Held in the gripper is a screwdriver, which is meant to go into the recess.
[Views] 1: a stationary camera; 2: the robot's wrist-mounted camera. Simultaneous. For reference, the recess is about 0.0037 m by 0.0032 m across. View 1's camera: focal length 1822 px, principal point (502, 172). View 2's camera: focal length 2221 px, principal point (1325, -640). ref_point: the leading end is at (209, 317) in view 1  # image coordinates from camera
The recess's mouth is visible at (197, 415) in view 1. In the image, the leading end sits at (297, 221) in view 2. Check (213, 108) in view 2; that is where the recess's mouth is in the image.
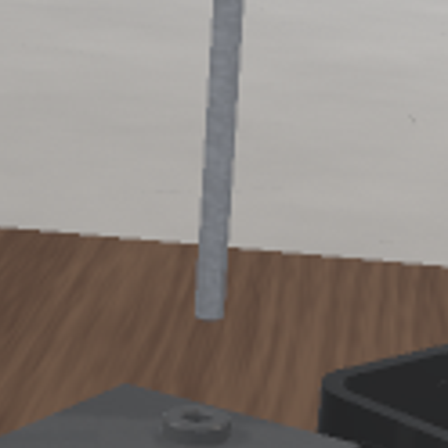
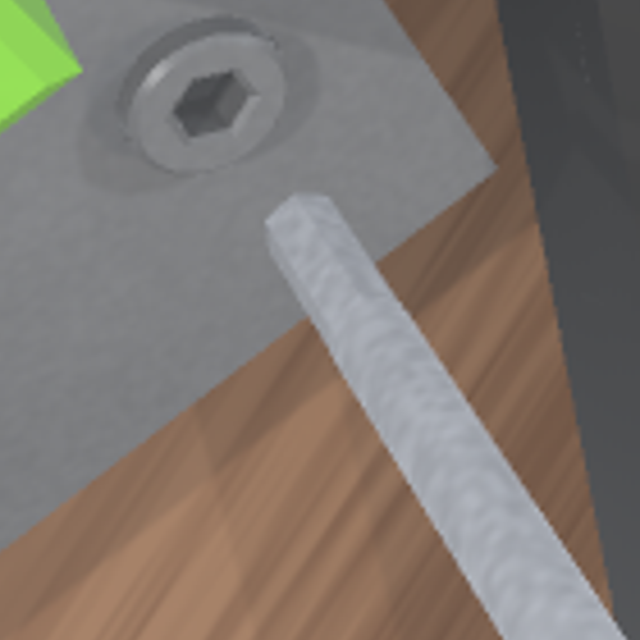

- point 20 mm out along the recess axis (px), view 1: (211, 245)
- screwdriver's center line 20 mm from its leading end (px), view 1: (219, 143)
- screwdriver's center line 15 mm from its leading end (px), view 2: (408, 395)
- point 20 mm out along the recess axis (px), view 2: (346, 322)
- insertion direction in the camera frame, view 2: [-0.65, -0.23, 0.72]
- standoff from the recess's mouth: 11.6 mm
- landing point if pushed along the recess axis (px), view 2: (224, 105)
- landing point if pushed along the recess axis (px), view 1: (201, 415)

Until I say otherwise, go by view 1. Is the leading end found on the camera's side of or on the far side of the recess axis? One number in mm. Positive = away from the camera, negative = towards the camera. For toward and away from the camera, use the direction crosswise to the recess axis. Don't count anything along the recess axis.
0.3

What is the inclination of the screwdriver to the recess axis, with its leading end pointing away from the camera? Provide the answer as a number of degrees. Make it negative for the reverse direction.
-1

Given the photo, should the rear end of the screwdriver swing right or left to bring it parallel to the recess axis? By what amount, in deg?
1° right

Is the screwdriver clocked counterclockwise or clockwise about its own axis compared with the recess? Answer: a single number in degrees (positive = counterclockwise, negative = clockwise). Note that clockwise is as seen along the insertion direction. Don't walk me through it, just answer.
-21
